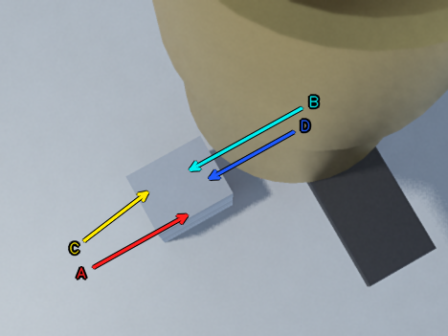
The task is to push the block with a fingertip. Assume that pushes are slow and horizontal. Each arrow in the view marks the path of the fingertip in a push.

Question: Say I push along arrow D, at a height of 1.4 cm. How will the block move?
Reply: It slides along with almost no turn.

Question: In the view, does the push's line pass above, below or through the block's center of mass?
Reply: Through it

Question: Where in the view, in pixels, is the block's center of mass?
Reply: [181, 191]

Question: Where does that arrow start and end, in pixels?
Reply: From [293, 132] to [210, 178]
